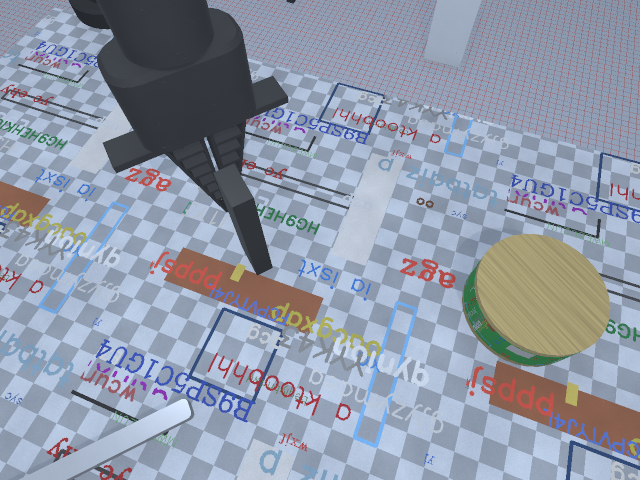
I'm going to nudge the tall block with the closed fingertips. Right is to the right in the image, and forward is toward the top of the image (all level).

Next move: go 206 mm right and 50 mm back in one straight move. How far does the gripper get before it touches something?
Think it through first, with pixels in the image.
Path of the gripper's tip: (230, 205) to (495, 260)
Height above the table: 8 mm to 8 mm
After 40 mm, a finger hits the tall block at (234, 164).
Answer: About 40 mm
